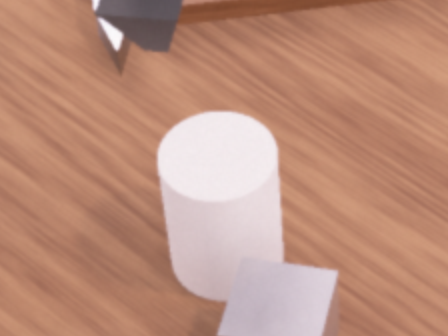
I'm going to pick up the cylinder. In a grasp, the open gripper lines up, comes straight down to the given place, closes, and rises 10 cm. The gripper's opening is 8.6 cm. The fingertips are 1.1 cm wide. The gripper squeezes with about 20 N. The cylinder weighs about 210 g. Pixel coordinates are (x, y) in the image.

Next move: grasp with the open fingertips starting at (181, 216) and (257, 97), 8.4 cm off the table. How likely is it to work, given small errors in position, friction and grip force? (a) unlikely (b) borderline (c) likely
a
